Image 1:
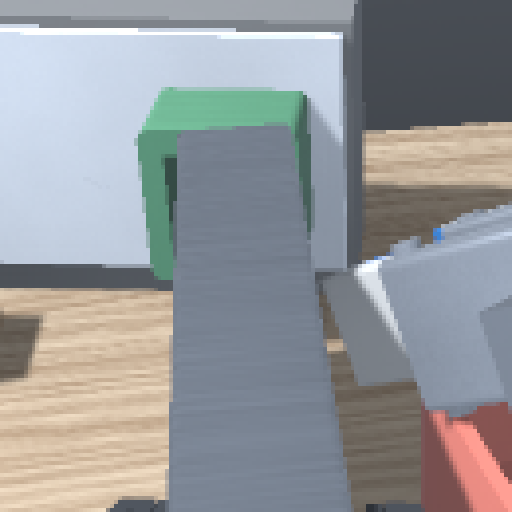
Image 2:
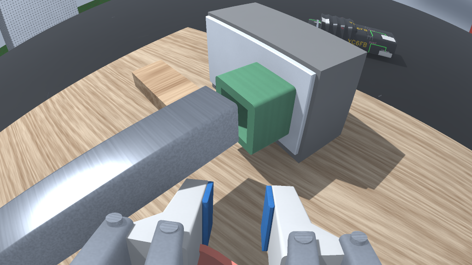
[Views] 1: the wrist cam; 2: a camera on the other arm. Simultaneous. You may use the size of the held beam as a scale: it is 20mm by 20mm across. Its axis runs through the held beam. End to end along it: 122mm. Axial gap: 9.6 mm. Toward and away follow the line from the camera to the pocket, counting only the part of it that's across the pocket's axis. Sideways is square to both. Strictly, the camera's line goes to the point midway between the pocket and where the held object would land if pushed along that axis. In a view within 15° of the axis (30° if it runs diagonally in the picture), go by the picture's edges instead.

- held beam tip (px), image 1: (240, 181)
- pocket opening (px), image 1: (222, 208)
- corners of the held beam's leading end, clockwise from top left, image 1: (176, 131), (291, 123), (300, 229), (191, 237)
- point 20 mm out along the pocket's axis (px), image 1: (208, 254)
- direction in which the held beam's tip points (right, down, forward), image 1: [-0.14, -0.59, 0.79]
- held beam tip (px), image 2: (221, 113)
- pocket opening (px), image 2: (233, 115)
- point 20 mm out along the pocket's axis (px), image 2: (196, 133)
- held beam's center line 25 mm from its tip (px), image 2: (171, 144)
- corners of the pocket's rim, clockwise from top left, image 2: (220, 87), (247, 110), (246, 143), (222, 120)
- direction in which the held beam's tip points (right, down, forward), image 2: [0.72, -0.48, 0.49]
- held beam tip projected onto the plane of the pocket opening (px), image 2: (240, 105)
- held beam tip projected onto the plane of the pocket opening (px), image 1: (246, 161)

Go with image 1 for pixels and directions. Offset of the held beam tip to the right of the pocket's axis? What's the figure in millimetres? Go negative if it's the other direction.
1.5

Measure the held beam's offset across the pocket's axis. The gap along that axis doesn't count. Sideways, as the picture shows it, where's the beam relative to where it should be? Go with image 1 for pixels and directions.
Too far right

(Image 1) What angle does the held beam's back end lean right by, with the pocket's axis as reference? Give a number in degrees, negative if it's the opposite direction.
7.8

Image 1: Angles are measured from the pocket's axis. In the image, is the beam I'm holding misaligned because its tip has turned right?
No

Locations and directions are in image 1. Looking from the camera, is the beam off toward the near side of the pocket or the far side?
Near side

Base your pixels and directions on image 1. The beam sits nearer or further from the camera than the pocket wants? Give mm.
Nearer, 10.6 mm.
